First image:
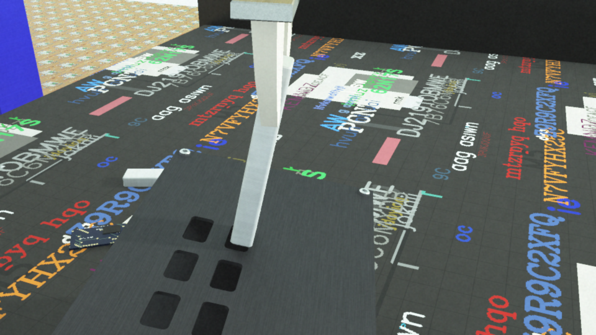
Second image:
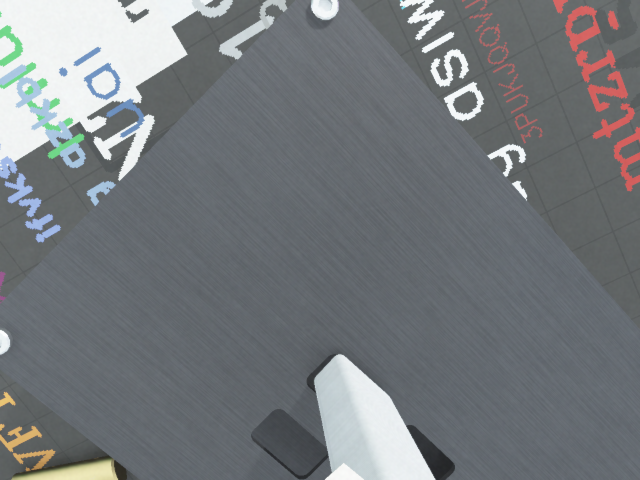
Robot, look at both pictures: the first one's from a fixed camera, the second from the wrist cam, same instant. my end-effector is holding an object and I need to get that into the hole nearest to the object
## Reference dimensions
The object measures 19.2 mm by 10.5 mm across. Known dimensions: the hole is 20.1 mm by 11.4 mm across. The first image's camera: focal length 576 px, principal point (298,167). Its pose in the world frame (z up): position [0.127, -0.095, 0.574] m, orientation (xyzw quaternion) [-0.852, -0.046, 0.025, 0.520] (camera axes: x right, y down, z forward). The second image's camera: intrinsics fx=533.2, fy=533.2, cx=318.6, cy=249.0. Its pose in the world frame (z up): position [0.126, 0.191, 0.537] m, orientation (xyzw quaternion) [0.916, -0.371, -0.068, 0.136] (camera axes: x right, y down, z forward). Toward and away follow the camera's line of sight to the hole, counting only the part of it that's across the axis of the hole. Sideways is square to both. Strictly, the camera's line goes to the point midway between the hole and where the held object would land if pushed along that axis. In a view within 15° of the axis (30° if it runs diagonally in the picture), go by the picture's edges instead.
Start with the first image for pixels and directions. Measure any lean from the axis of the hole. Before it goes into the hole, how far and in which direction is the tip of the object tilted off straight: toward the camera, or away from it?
4° toward the camera

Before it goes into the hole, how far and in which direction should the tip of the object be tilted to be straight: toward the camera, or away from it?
4° away from the camera

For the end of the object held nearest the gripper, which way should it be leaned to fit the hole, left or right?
left

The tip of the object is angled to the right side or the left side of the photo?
It is angled to the left side.

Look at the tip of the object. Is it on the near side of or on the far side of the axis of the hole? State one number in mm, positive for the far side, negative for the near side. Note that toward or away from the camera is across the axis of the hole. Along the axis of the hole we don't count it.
-0.4

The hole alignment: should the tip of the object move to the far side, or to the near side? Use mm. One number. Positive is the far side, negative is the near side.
0.4

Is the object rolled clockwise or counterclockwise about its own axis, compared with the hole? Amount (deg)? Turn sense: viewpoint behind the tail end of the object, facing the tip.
Counterclockwise, 2°

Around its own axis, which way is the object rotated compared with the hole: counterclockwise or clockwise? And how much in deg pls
Counterclockwise, 2°

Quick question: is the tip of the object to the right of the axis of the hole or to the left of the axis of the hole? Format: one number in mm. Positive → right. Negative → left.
1.8

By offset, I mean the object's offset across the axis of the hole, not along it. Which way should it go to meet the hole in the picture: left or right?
Left

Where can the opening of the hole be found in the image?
(239,237)

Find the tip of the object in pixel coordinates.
(243,235)

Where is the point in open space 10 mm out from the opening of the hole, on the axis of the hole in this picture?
(242,221)

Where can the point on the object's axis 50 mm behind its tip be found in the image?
(263,141)

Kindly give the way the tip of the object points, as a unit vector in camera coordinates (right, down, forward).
[-0.22, 0.89, 0.40]

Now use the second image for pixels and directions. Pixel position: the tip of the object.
(352,390)

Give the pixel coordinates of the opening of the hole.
(345,391)

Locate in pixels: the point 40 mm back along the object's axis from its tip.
(383,471)

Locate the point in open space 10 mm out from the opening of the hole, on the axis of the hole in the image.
(352,409)

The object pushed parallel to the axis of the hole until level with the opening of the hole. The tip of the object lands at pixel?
(351,386)

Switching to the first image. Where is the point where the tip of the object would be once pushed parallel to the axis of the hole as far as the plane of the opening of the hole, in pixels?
(242,239)

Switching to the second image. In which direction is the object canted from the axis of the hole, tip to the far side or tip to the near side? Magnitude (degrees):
Far side, 4°
